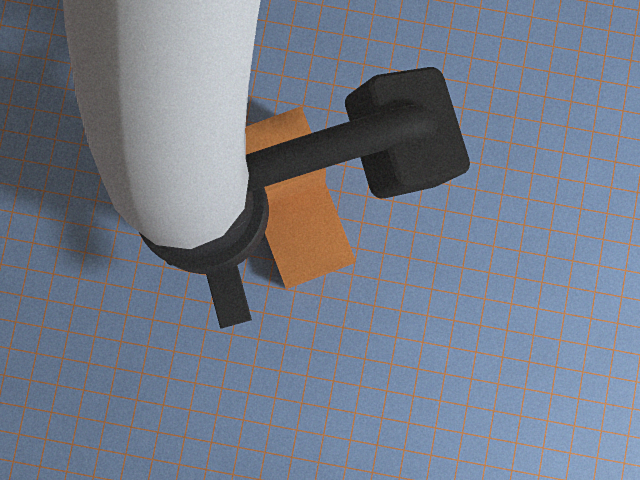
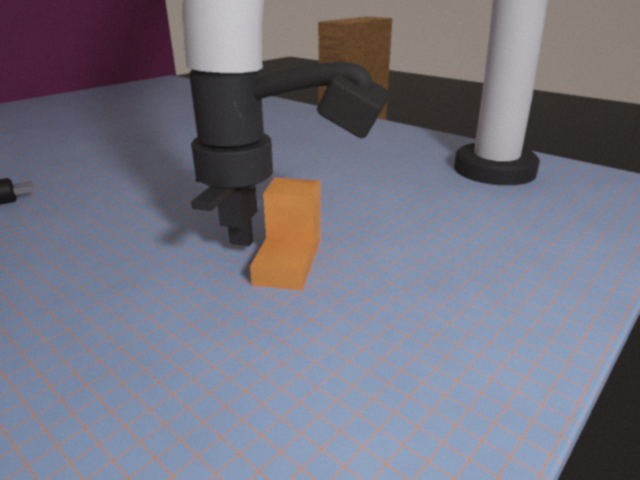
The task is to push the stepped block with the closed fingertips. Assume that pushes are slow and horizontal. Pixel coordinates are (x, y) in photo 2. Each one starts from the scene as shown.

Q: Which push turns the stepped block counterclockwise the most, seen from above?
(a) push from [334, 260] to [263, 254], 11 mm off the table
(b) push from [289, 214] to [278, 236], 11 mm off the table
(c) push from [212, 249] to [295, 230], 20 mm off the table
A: (b)

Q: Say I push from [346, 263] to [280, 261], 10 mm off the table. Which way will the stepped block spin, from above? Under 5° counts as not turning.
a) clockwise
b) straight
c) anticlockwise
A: a

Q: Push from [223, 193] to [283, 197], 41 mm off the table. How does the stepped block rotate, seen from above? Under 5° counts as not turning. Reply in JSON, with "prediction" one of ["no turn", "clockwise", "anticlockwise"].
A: {"prediction": "clockwise"}

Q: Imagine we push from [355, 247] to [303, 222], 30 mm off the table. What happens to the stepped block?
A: It slides, and turns counterclockwise by about 20° (seen from above).

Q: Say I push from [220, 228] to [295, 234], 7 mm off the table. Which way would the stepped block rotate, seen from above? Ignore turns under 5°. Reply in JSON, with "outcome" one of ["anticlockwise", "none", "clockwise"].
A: {"outcome": "clockwise"}

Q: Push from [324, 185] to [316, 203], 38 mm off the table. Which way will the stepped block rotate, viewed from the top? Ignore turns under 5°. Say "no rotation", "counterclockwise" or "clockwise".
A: clockwise
